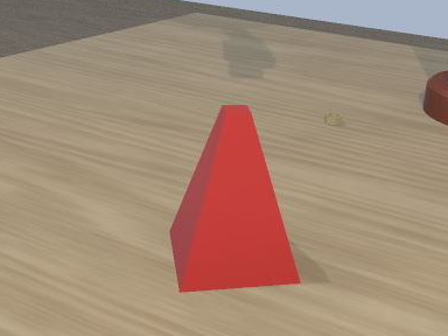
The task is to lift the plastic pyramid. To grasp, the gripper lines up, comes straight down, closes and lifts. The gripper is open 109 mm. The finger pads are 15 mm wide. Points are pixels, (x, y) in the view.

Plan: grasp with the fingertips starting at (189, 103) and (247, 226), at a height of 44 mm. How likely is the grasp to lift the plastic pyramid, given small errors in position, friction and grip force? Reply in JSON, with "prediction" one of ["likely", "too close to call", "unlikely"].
{"prediction": "likely"}
